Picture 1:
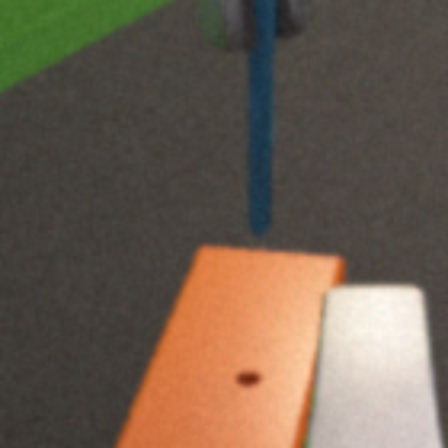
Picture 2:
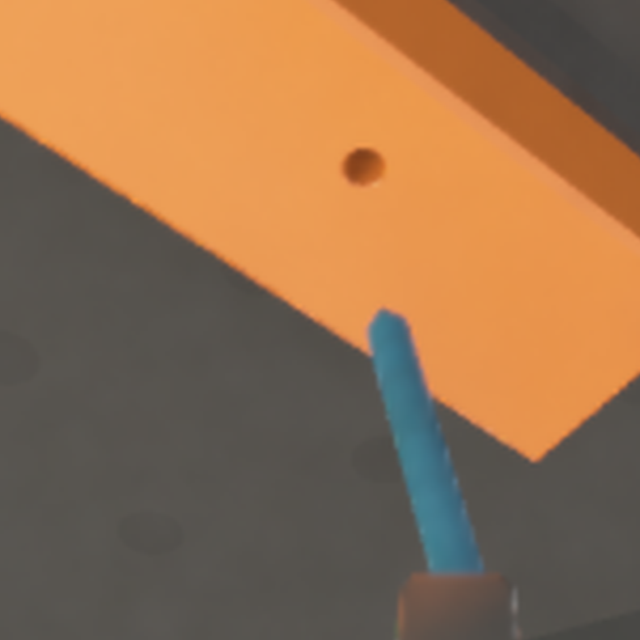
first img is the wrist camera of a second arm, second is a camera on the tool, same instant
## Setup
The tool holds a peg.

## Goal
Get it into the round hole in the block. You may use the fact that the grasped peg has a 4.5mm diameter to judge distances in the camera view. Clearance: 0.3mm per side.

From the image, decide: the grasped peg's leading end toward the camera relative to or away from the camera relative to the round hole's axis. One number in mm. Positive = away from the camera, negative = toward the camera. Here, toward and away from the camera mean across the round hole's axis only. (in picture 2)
-2.8
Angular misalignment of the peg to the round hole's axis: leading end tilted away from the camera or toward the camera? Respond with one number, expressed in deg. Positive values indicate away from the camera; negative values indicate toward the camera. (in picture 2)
-4
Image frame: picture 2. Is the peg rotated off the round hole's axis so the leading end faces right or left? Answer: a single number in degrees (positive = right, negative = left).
-7
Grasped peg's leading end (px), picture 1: (259, 235)
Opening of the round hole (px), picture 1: (248, 378)
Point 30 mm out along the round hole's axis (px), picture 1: (246, 252)
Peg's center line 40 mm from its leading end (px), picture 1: (261, 52)
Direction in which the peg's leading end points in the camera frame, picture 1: [-0.04, 0.69, 0.72]
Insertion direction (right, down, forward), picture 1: [-0.02, 0.79, 0.62]
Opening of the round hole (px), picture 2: (363, 168)
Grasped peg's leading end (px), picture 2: (382, 313)
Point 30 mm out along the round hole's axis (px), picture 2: (377, 318)
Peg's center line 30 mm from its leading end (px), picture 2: (443, 524)
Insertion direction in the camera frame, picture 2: [-0.07, -0.67, 0.74]
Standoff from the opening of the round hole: 33.0 mm
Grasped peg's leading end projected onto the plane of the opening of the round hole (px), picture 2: (366, 147)
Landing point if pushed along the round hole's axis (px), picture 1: (260, 375)
